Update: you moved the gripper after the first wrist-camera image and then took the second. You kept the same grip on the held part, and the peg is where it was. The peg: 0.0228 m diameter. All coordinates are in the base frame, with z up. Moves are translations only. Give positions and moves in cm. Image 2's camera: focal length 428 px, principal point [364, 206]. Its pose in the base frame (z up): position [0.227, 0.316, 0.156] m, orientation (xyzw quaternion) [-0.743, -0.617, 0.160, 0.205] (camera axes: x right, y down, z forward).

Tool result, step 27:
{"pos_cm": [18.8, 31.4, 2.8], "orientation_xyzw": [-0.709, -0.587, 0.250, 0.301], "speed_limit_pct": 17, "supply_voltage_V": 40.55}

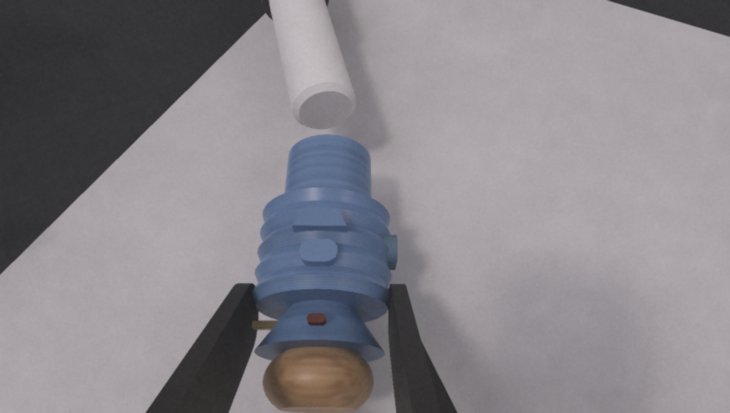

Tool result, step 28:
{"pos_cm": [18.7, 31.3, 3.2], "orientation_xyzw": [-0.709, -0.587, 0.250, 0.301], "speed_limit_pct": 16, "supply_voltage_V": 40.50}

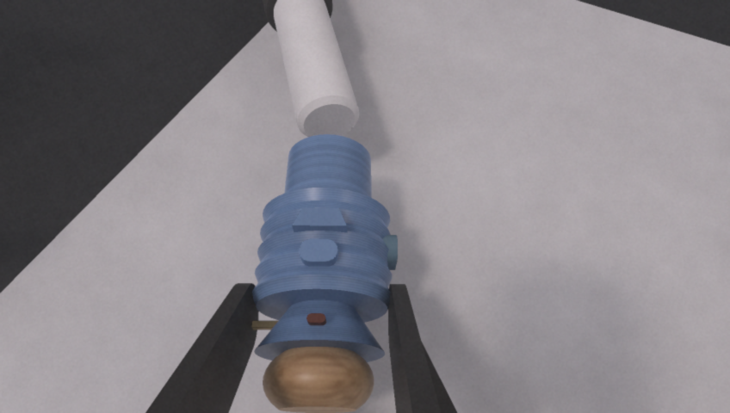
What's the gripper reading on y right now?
31.3
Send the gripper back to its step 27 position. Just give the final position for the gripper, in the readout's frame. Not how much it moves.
[18.8, 31.4, 2.8]
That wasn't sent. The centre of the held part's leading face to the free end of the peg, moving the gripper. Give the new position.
[17.3, 31.5, 3.5]
